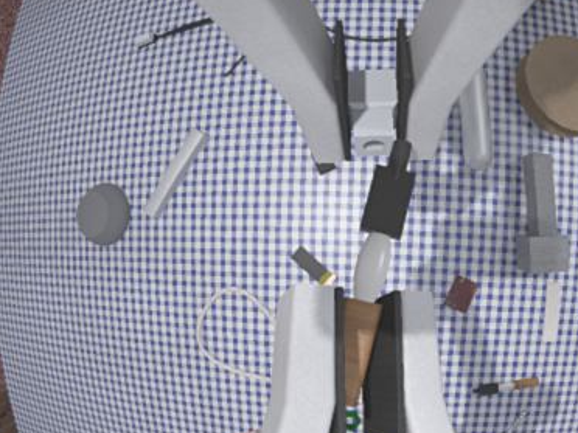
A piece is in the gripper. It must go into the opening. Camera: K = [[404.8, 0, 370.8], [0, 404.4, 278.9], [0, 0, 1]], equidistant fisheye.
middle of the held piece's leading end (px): [402, 143]
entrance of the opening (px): [374, 146]
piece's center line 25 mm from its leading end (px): [381, 230]
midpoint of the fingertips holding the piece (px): [353, 296]
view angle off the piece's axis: 66°
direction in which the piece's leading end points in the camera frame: [0.24, -0.97, 0.07]

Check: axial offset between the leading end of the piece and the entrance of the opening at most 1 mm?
yes
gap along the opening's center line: 0.9 mm

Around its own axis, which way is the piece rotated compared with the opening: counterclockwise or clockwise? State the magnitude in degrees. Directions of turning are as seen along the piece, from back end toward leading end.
Hard to tell from this view: somewhere between 33° clockwise and 4° counterclockwise. A closer look or another angle would help.

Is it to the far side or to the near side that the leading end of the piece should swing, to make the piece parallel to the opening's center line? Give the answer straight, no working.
far side

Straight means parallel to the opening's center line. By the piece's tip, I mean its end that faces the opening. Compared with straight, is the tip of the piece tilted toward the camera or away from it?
The tip is tilted 8° toward the camera.

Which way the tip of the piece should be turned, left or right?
It should be turned to the left.

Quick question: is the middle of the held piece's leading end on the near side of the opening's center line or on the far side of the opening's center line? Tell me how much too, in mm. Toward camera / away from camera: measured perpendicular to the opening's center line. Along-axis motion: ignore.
2.5 mm to the near side

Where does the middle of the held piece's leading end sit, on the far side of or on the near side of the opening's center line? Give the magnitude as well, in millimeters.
2.5 mm to the near side
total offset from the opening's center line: 8.3 mm
